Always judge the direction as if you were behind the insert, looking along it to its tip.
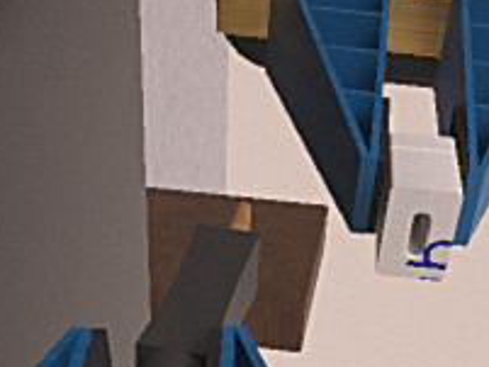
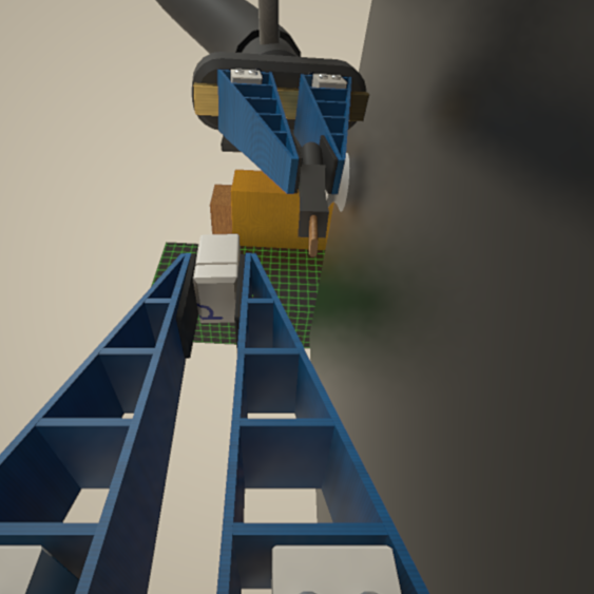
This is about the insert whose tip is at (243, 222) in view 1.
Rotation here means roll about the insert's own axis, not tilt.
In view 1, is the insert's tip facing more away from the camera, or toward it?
Away
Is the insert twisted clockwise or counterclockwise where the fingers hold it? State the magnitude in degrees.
5 degrees clockwise
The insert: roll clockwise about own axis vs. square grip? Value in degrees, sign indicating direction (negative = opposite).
5
